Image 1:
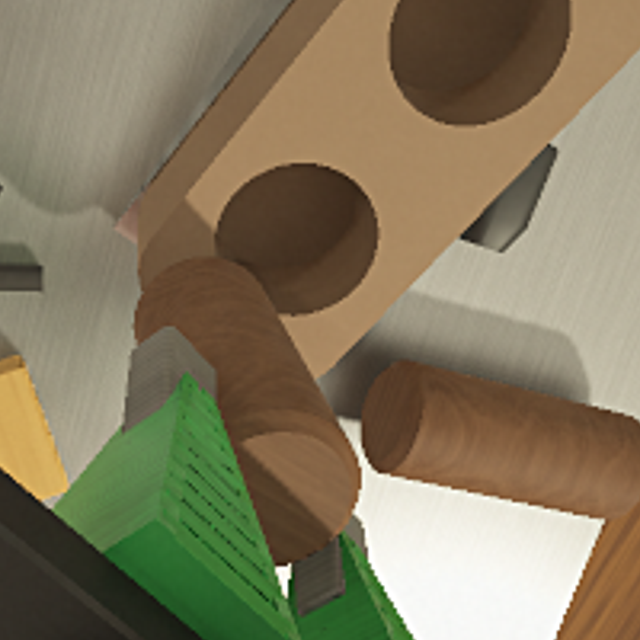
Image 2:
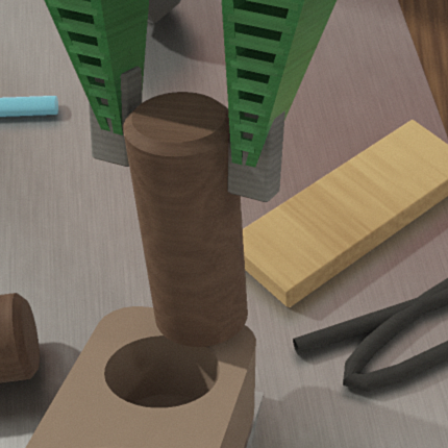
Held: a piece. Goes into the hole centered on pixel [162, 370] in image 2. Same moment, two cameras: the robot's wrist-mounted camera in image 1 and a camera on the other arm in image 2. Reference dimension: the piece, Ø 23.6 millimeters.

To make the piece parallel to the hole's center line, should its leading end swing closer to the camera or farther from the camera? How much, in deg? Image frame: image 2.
Closer, 7 degrees
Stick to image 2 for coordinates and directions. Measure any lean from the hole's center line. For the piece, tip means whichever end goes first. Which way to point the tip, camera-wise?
Toward the camera.
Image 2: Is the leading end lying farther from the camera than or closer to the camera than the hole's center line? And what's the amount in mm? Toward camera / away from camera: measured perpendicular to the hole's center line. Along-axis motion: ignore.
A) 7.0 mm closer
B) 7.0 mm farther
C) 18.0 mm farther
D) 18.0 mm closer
C
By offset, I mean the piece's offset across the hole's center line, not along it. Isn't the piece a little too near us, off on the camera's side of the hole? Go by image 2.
No
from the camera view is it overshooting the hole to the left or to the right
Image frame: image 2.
to the right
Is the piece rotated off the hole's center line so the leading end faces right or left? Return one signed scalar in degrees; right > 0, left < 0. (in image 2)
4
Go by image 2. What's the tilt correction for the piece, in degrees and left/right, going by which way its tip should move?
4° left
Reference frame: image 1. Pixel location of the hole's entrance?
[296, 242]
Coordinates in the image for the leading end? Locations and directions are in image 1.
[200, 318]
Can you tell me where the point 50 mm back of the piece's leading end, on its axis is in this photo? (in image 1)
[259, 466]
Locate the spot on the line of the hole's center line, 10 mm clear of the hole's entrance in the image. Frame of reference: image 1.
[304, 268]
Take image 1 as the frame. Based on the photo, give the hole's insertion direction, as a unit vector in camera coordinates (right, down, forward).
[-0.04, -0.55, 0.84]
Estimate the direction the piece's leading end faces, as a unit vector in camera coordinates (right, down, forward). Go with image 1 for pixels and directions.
[-0.15, -0.47, 0.87]
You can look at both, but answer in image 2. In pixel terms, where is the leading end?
[202, 319]
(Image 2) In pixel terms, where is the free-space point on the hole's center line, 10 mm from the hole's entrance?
[160, 337]
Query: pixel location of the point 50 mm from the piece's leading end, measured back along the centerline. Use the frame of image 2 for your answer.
[182, 150]
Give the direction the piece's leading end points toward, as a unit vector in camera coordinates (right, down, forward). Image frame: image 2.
[-0.01, 0.67, 0.75]
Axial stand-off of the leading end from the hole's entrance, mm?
1.5 mm
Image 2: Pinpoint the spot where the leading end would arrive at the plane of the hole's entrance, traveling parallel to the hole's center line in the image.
[202, 324]
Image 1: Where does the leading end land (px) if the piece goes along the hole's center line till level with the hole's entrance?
[200, 314]
